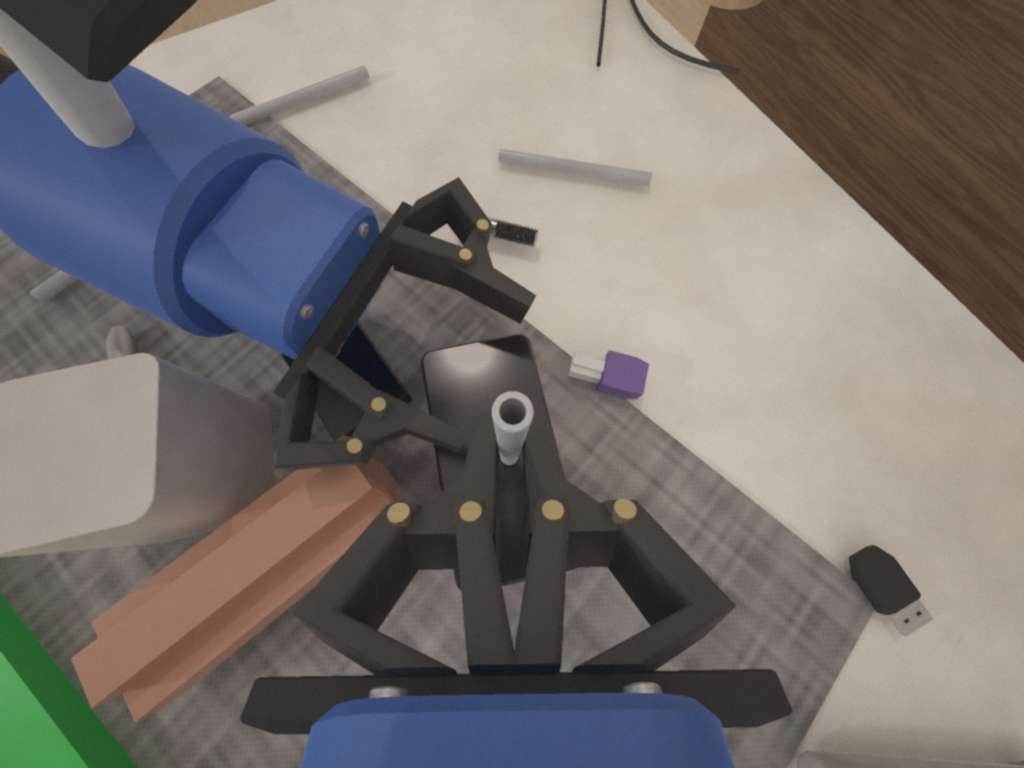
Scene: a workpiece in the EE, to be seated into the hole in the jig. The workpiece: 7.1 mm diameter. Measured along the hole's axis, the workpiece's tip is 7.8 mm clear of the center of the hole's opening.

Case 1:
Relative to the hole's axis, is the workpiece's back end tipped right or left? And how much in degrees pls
0.7° right
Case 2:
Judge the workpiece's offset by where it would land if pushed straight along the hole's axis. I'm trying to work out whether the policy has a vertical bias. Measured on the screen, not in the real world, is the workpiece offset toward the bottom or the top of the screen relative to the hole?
Bottom
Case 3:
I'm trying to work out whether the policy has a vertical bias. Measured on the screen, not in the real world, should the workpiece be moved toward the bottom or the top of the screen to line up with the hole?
Top
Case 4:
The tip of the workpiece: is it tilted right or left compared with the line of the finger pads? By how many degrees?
0.7° left
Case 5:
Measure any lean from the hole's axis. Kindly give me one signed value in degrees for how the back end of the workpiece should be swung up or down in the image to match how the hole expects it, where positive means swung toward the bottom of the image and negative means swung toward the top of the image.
-3.0°
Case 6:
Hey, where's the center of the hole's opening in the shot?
(509, 455)
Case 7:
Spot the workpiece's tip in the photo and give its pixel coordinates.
(509, 455)
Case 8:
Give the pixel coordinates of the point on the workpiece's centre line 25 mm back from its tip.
(509, 449)
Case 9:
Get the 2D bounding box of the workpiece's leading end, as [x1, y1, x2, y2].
[500, 446, 518, 464]
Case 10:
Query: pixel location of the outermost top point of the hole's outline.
(509, 446)
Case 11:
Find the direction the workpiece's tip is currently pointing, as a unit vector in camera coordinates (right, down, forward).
[0.00, 0.25, 0.97]
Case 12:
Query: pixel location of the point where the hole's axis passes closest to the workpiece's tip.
(509, 453)
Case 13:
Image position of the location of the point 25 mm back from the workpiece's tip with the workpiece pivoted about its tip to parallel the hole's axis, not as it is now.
(508, 445)
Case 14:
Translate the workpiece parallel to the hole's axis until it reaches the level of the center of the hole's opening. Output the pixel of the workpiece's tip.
(509, 458)
